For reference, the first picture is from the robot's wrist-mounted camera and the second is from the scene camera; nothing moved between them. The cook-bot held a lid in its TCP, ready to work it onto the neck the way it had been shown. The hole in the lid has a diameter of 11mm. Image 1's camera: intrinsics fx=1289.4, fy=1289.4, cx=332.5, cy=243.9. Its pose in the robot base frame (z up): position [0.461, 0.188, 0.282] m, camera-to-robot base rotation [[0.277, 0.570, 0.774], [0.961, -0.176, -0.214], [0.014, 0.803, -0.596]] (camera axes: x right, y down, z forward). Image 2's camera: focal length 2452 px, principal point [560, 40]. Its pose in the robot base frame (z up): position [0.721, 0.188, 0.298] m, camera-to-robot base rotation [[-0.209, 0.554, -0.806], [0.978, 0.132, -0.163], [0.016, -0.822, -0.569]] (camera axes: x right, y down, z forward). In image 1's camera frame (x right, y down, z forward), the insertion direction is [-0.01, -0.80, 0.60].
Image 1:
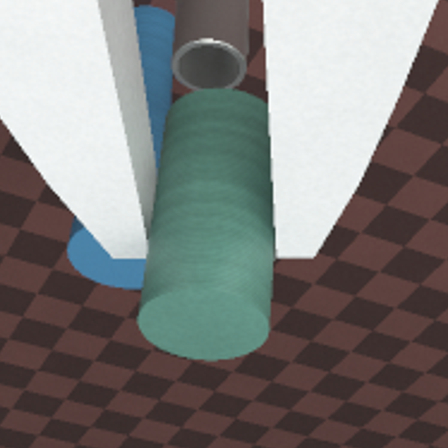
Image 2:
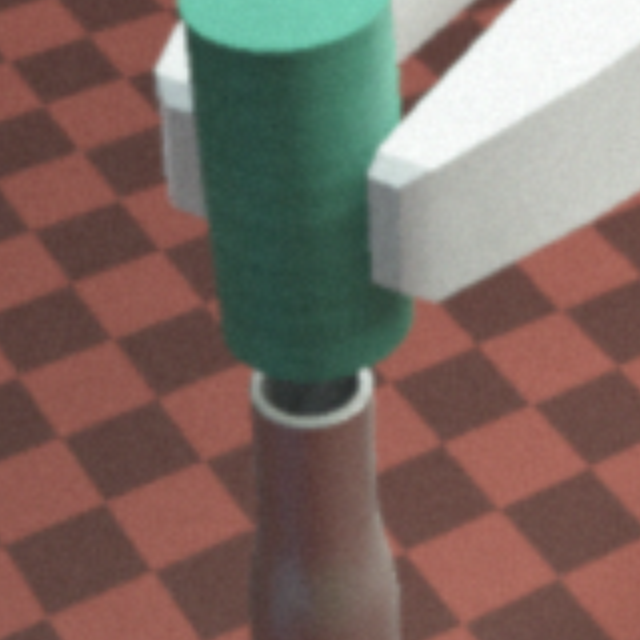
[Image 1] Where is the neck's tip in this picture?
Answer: [208, 67]

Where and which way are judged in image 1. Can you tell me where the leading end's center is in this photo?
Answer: [223, 126]

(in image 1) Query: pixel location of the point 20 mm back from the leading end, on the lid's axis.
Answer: [211, 249]

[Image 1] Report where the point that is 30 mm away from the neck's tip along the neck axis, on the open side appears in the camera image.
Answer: [198, 246]

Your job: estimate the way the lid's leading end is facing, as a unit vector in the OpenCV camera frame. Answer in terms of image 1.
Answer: [0.03, -0.81, 0.59]

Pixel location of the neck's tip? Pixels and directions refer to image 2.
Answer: [310, 383]

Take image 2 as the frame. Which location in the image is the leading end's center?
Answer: [318, 319]

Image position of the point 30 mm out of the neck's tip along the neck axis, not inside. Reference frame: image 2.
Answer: [294, 89]

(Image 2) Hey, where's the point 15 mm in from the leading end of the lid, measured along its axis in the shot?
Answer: [302, 169]

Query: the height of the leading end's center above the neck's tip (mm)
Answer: 9.1

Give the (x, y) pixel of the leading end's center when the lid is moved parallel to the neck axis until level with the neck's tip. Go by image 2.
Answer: [322, 404]

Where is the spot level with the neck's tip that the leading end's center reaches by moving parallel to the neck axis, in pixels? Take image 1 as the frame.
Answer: [226, 76]

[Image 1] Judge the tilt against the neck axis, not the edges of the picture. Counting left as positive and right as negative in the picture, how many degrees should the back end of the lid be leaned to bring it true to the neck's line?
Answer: -2°

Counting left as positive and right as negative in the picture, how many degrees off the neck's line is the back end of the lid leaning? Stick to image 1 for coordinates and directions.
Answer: 2°

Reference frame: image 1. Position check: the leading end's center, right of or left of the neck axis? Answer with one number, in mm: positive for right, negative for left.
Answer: 2.4

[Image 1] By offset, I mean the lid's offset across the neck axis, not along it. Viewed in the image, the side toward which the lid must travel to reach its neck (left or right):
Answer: Left

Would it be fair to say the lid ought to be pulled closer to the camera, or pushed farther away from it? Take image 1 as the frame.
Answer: pulled

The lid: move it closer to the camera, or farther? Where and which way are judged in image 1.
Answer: Closer
